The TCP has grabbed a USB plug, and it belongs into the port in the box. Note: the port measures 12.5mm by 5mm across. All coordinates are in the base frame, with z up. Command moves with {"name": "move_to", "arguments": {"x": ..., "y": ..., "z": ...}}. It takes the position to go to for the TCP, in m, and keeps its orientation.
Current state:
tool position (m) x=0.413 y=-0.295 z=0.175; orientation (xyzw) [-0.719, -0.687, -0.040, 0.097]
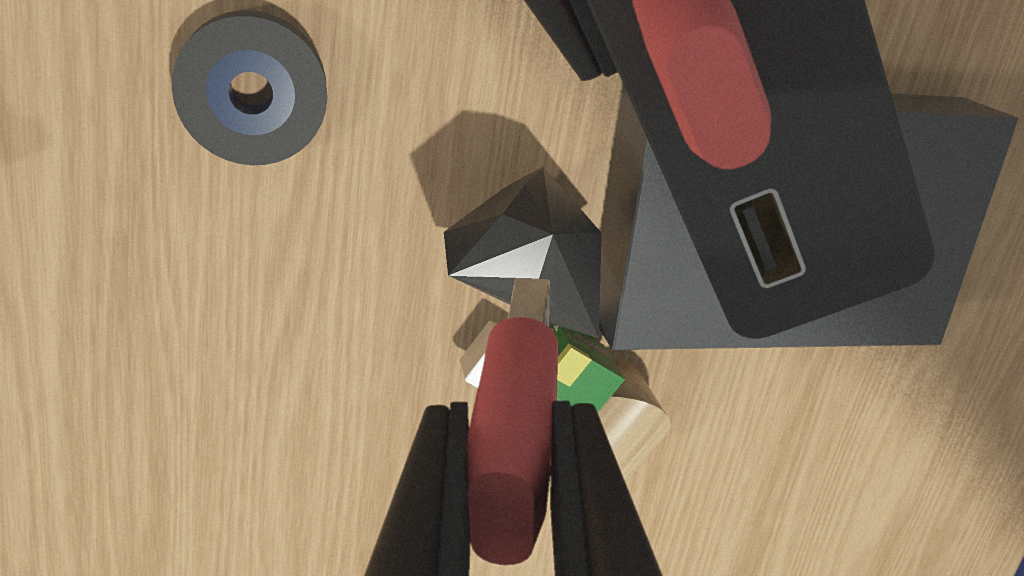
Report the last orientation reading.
[-0.719, -0.687, -0.040, 0.097]
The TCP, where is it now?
x=0.413 y=-0.295 z=0.175
